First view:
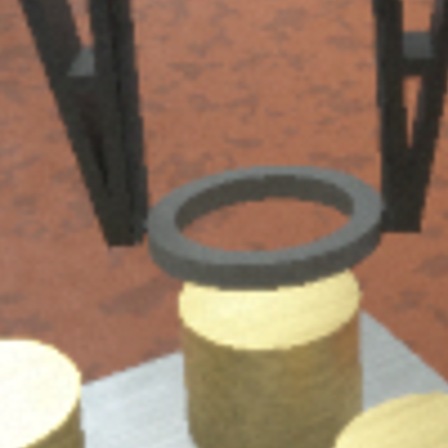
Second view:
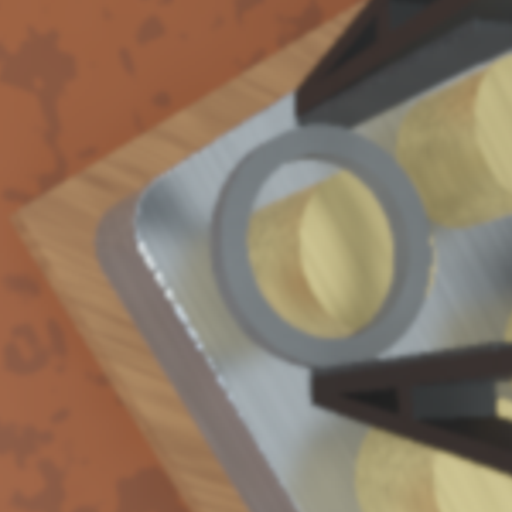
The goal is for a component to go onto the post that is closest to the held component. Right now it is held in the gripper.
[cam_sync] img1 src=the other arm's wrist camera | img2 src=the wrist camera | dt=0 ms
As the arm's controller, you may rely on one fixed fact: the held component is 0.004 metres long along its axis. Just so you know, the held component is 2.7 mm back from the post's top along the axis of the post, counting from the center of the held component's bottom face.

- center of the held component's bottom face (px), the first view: (266, 236)
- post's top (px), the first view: (269, 296)
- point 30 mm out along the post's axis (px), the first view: (260, 102)
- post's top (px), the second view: (369, 250)
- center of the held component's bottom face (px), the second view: (316, 250)
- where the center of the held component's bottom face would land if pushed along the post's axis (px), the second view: (305, 254)
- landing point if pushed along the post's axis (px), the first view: (267, 253)
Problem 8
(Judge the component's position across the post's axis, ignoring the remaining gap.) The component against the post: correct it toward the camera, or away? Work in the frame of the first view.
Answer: toward the camera
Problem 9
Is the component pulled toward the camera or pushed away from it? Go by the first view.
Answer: pushed
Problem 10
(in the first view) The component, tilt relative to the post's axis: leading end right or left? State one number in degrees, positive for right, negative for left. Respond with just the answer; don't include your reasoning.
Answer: 1.3
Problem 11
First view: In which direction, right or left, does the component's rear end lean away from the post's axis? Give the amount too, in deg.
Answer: 1.3° left
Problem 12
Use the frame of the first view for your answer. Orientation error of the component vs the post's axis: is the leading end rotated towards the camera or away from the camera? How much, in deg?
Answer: 4.4° towards
